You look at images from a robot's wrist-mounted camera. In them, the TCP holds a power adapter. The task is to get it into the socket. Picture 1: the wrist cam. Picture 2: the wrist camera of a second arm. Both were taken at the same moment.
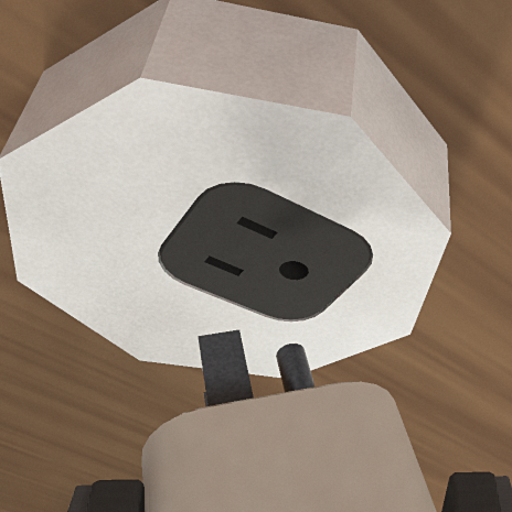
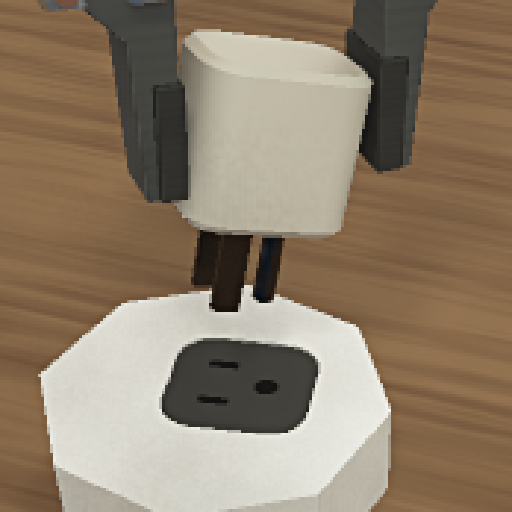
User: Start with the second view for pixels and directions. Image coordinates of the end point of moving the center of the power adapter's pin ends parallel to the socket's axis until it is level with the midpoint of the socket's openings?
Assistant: [242, 379]
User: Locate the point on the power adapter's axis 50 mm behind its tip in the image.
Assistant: [278, 59]
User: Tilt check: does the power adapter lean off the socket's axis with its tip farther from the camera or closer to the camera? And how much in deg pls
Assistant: closer, 14 degrees
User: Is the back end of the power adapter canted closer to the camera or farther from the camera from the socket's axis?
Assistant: farther
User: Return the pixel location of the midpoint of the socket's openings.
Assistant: [240, 384]
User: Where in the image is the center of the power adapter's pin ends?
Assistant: [236, 299]
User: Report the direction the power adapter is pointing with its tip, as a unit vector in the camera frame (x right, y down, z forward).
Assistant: [-0.20, 0.81, 0.55]
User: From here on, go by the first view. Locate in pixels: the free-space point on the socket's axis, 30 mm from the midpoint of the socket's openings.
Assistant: [242, 403]
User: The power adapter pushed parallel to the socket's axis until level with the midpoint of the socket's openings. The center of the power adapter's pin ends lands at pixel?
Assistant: [270, 253]
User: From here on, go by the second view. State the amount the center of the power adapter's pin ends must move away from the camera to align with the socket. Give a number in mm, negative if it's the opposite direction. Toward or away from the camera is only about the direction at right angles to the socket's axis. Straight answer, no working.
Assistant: -1.6
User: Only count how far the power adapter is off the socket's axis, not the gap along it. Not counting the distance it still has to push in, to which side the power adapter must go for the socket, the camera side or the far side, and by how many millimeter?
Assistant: To the camera side, 1.6 mm.
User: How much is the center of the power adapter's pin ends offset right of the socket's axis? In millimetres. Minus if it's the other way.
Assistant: +0.4
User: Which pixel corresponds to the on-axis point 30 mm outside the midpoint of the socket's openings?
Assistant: [233, 273]
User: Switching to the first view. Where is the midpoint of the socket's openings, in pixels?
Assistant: [265, 258]
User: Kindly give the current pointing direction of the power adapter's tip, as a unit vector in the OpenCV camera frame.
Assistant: [-0.31, -0.58, 0.75]
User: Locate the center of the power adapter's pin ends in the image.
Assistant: [253, 357]
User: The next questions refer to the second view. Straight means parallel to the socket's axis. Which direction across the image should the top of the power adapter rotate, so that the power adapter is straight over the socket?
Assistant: Left
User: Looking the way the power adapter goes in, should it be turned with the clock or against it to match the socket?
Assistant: With it
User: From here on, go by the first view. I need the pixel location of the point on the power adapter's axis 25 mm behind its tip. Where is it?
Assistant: [281, 485]
